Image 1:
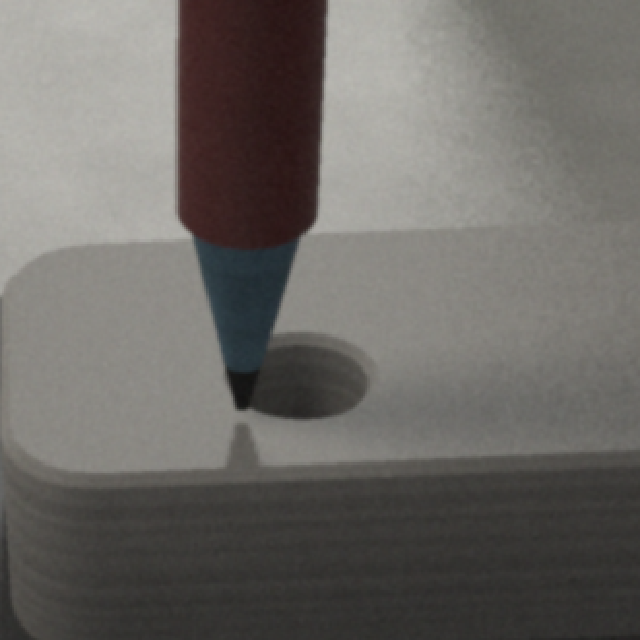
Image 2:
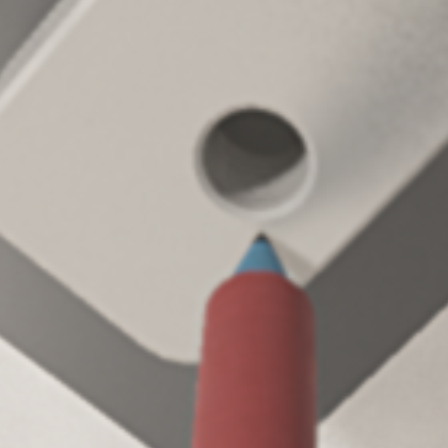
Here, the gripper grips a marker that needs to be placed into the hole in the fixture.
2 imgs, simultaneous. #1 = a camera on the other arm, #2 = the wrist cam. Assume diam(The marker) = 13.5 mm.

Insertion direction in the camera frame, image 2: [-0.03, -0.60, 0.80]
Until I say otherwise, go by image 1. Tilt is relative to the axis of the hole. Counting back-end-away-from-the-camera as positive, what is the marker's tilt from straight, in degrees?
-1.9 degrees
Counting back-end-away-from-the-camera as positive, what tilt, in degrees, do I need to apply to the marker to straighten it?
1.9 degrees
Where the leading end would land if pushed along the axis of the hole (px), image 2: (262,232)
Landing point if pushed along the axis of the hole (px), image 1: (241,417)
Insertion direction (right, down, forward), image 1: [0.04, 0.79, 0.61]
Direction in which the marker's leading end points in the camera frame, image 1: [0.02, 0.77, 0.64]
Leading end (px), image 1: (241,406)
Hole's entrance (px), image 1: (301,374)
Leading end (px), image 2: (261,236)
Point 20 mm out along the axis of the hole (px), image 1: (304,208)
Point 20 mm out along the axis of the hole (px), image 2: (246,227)
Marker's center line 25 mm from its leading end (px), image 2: (259,325)
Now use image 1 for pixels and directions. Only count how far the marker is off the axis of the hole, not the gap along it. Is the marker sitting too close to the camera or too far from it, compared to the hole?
Too close
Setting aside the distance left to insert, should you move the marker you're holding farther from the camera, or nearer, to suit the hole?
Farther
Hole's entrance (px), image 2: (255,163)
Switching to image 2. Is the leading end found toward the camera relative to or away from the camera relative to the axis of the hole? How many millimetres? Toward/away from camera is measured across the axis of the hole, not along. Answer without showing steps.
9.5 mm away
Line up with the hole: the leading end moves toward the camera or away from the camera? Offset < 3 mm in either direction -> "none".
Toward
